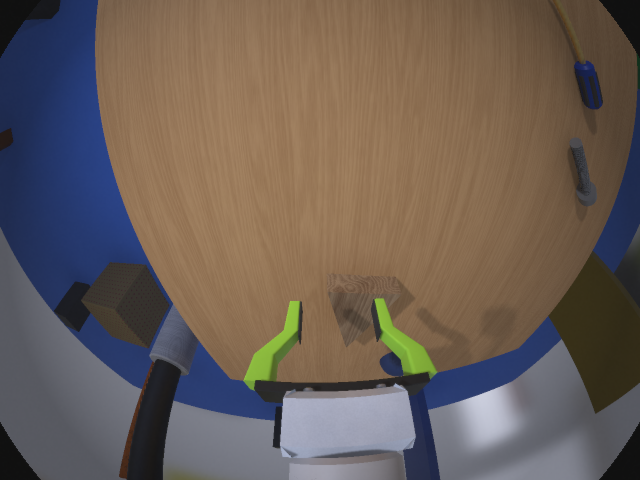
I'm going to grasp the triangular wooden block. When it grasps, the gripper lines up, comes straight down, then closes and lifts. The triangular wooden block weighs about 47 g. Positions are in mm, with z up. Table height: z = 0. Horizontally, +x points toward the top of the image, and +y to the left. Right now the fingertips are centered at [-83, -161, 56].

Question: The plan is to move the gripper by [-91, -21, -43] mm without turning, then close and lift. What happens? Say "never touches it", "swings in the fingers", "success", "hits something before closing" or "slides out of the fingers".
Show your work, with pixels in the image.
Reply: Open fingertips: [327, 326] and [370, 324]
Their height above the table: 13 mm
Way in: clear.
The fingers overlap it by 11 mm from their tips.
Width at the pads: 26 mm
Once gripped, the pads press on it about 20° from head-on.
Weight: about 47 g
Center of mass: [356, 306], 32 mm horizontally from the middle of where it's gripped
The pads can hold that.
Answer: success
